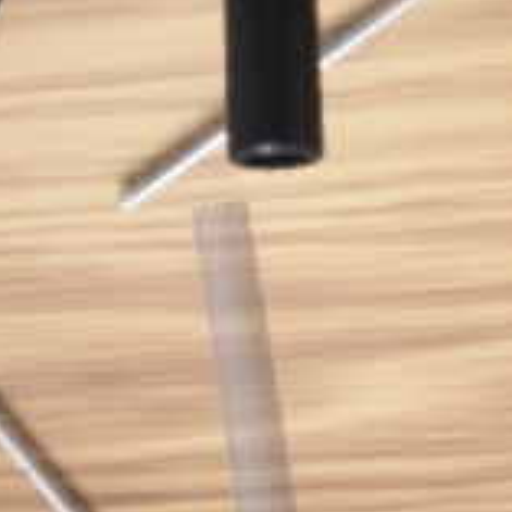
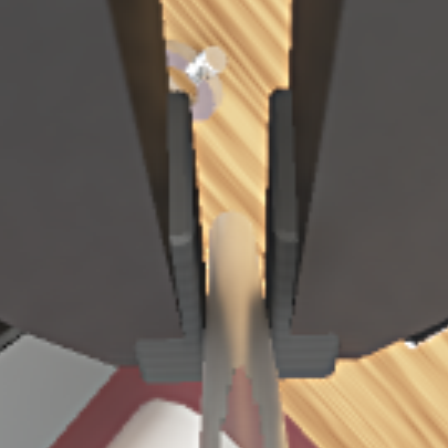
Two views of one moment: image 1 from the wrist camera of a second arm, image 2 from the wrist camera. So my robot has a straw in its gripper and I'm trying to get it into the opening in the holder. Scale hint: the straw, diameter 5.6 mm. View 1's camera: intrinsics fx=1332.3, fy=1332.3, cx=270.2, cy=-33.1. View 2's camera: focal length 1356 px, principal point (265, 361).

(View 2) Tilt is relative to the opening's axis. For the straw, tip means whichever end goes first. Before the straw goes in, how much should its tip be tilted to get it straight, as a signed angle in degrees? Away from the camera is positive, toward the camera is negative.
-9.5°
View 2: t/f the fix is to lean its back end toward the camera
false
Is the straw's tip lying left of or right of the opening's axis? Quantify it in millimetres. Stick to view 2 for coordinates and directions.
right, 13.4 mm
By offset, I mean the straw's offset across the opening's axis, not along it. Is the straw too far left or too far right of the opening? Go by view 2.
right
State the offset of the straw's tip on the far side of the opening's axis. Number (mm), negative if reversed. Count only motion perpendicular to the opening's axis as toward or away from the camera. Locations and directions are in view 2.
-3.9
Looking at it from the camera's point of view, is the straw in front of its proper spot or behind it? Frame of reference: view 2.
front
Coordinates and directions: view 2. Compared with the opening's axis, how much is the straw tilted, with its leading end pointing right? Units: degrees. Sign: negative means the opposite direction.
0.9
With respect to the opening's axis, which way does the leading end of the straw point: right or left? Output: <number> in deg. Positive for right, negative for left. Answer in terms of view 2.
0.9
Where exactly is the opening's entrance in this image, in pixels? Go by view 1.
(275, 161)
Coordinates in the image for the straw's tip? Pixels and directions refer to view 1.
(219, 206)
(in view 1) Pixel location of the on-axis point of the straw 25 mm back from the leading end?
(261, 473)
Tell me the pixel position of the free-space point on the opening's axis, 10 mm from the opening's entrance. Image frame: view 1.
(279, 273)
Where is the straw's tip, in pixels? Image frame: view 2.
(231, 233)
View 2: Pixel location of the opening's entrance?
(124, 248)
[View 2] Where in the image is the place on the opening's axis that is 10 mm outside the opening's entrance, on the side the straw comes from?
(118, 275)
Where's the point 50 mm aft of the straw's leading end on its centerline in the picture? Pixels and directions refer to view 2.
(236, 319)
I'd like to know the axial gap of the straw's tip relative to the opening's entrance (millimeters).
1.6 mm
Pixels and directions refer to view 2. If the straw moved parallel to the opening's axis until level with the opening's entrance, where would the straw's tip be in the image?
(231, 229)
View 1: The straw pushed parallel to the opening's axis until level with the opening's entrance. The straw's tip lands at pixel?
(219, 190)
